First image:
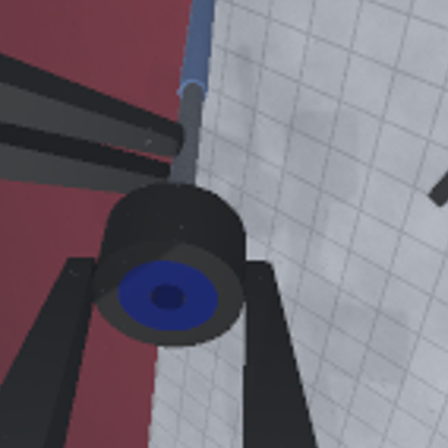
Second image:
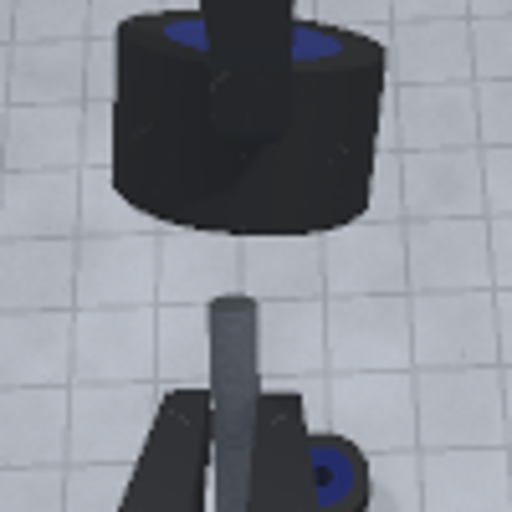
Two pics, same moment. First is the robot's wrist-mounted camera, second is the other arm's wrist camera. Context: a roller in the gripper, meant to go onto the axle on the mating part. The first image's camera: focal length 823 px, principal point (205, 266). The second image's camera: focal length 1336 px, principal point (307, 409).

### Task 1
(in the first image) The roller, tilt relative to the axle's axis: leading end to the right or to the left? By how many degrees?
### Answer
right, 1°
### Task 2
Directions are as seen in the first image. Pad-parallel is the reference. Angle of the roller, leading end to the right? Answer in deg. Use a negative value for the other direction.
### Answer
1
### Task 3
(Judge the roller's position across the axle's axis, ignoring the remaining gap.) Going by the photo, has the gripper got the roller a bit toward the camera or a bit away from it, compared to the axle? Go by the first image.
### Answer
A bit away from the camera, 2 mm.
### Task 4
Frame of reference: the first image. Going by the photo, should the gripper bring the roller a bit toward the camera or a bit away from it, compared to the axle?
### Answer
A bit toward the camera, 2 mm.
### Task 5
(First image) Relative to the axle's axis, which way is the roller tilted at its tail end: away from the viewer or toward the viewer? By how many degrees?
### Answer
away, 6°
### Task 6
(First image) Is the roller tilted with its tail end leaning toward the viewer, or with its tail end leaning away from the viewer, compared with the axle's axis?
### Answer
away
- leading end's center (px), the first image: (176, 236)
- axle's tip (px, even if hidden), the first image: (180, 195)
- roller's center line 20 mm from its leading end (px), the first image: (168, 296)
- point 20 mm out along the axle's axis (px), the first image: (175, 242)
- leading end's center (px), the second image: (241, 194)
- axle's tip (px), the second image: (232, 303)
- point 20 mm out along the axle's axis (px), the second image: (228, 160)
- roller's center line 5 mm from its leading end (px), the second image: (243, 157)
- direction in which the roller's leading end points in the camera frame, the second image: [-0.10, 0.89, 0.45]
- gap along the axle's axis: 15 mm
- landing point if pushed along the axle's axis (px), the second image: (243, 303)
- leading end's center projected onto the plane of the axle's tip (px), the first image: (180, 200)
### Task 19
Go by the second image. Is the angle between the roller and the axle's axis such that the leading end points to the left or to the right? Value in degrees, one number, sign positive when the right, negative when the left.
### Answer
-6
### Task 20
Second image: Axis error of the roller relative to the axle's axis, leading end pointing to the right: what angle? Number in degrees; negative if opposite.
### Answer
-6
